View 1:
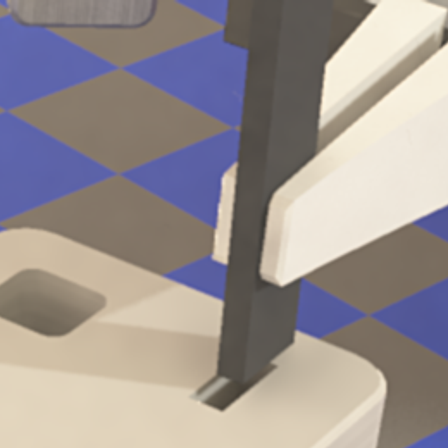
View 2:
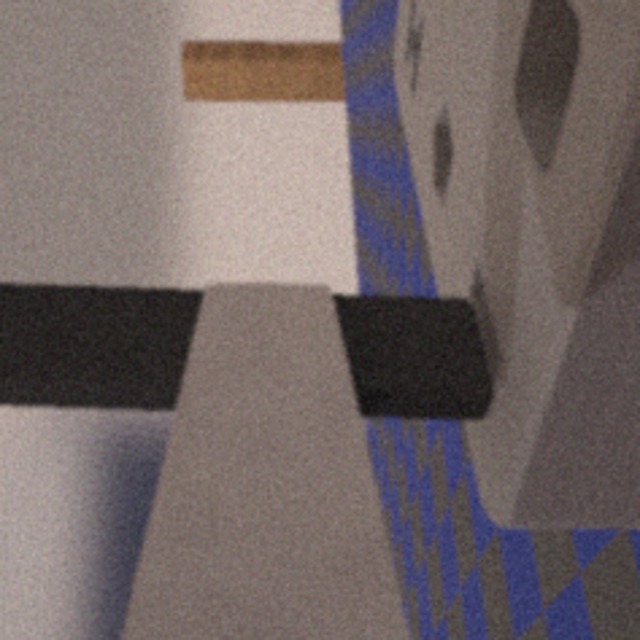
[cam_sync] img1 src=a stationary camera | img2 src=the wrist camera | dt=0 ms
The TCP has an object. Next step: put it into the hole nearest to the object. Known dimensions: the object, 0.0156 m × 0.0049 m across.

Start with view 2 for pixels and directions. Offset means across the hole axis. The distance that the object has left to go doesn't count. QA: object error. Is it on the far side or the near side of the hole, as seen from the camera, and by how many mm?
Near side, 3.1 mm
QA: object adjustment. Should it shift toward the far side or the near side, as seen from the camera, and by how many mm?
Far side, 3.1 mm
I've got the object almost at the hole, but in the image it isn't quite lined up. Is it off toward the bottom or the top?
bottom
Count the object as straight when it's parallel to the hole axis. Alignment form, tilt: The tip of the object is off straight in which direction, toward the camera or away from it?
The tip is off straight by 2° away from the camera.
